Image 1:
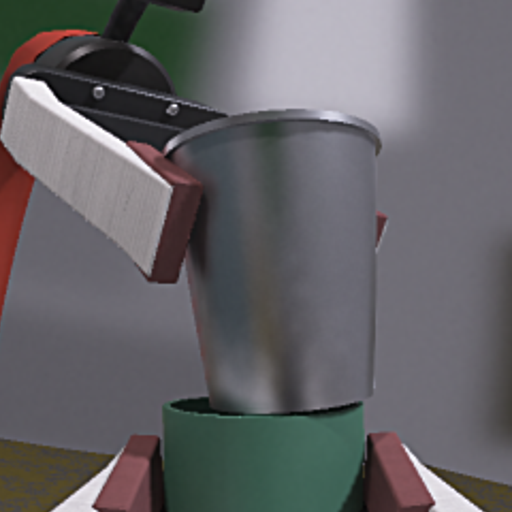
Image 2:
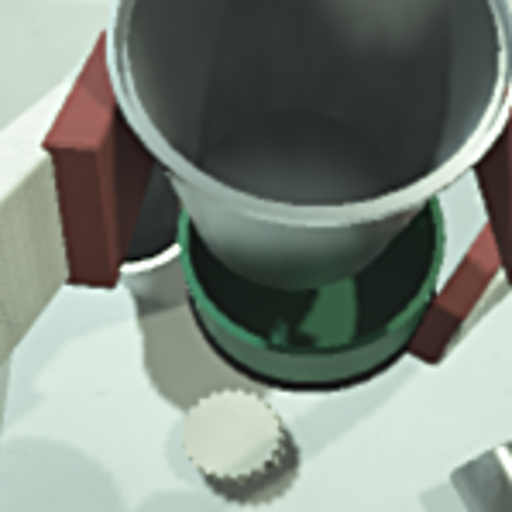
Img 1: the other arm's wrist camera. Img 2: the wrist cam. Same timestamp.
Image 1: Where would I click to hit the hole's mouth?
[263, 404]
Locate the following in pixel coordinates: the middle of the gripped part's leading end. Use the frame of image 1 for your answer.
[292, 400]
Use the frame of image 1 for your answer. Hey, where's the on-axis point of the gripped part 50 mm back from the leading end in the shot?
[275, 189]
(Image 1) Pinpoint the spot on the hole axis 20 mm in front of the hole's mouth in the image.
[262, 321]
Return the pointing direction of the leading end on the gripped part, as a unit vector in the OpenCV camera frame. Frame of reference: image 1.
[0.07, 0.97, -0.25]
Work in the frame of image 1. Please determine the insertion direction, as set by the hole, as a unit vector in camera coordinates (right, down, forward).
[0.01, 0.96, -0.27]
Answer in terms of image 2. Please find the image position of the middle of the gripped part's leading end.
[295, 195]
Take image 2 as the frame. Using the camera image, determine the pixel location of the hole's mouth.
[311, 233]
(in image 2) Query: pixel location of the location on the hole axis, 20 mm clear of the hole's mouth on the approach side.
[311, 192]
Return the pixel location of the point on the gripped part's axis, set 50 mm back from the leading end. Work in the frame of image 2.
[312, 63]
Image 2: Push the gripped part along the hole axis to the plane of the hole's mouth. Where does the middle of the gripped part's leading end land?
[295, 198]
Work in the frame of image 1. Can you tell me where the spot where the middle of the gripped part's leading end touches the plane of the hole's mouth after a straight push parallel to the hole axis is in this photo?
[292, 405]
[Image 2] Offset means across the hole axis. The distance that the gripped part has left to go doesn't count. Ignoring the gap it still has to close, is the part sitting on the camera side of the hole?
No
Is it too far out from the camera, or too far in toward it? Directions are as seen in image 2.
Too far out from the camera, 7.4 mm.
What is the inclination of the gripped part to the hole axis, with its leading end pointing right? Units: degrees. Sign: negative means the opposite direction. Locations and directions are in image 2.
-3.5
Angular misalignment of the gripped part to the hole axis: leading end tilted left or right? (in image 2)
left
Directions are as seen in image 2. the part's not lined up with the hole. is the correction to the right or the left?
to the right
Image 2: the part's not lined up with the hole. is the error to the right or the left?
to the left
